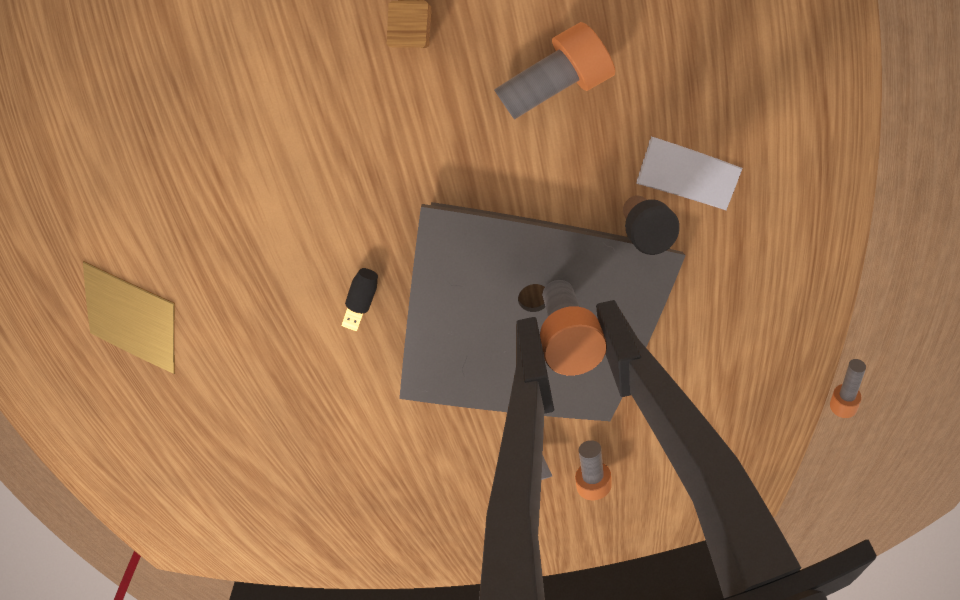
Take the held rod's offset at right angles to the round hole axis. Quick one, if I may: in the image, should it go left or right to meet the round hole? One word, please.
left

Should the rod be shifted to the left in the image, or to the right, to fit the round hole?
It should be shifted to the left.
